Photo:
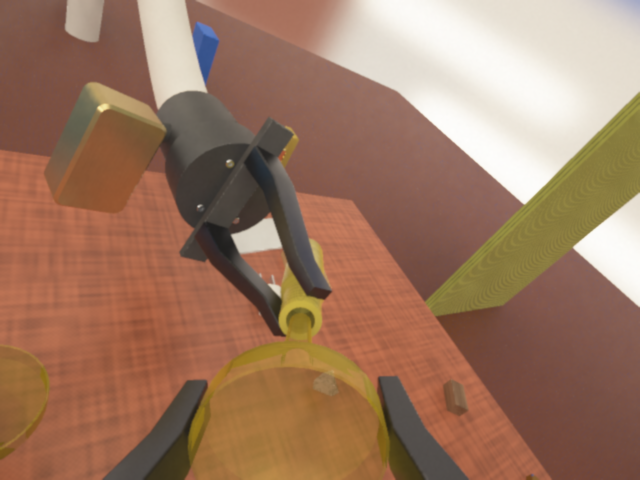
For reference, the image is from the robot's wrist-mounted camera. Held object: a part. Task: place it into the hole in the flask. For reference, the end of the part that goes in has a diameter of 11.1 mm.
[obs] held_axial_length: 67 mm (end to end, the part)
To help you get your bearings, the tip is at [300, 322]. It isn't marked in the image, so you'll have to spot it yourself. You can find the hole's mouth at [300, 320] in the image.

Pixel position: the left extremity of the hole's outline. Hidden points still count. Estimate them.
[285, 319]
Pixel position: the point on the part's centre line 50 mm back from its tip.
[293, 403]
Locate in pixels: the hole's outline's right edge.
[315, 321]
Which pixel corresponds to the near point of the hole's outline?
[301, 307]
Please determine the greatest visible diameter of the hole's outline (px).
29 px
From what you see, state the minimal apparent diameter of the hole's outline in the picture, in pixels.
27 px
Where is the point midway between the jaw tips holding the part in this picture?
[293, 397]
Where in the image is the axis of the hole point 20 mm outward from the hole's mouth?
[298, 345]
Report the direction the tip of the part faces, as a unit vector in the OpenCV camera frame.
[-0.01, -0.24, 0.97]
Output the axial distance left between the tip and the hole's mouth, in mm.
1.8 mm
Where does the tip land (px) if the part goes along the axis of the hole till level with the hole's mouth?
[300, 320]
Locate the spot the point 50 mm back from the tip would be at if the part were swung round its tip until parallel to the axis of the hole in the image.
[293, 403]
